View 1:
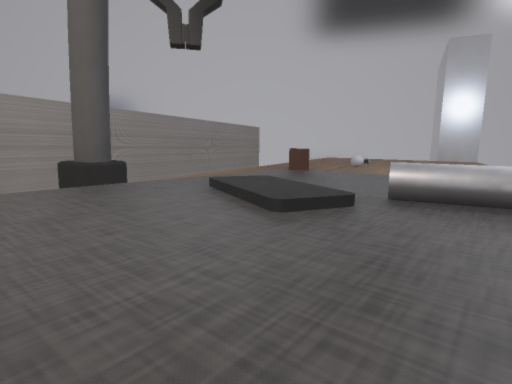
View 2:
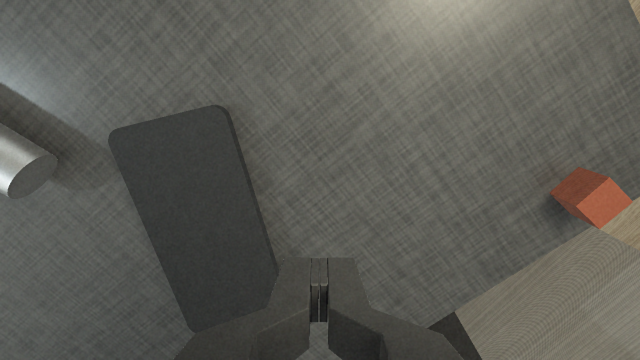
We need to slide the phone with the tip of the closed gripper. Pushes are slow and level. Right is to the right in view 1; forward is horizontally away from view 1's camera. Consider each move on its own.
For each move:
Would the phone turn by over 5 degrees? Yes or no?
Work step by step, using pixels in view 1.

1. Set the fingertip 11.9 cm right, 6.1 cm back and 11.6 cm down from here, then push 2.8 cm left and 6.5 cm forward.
Center of mass: (270, 188)
Path: (356, 216) to (298, 198)
The line of the push goes through the center of mass.
That leaves almost no lever to turn it.
Answer: No

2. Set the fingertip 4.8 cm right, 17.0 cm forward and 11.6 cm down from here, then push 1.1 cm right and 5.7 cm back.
Center of mass: (270, 188)
Path: (250, 177) to (258, 182)
The line of the push goes through the center of mass.
That leaves almost no lever to turn it.
Answer: No

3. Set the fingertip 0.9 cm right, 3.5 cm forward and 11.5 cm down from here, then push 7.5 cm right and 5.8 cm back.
Center of mass: (270, 188)
Path: (205, 190) to (293, 202)
Looking along the push, its line passes 5.4 cm right of the center of mass.
Pushing on the right turns it counterclockwise.
Answer: Yes

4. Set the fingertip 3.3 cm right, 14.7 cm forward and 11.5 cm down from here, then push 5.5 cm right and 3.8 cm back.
Center of mass: (270, 188)
Path: (237, 177) to (283, 182)
Looking along the push, its line passes 5.4 cm left of the center of mass.
Pushing on the left turns it clockwise.
Answer: Yes

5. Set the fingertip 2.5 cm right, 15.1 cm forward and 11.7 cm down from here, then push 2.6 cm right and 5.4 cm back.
Center of mass: (270, 188)
Path: (232, 178) to (251, 184)
Looking along the push, its line passes 0.1 cm left of the center of mass.
That leaves almost no lever to turn it.
Answer: No

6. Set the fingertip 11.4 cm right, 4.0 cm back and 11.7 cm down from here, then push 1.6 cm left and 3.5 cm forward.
Center of mass: (270, 188)
Path: (340, 209) to (308, 200)
The line of the push goes through the center of mass.
That leaves almost no lever to turn it.
Answer: No
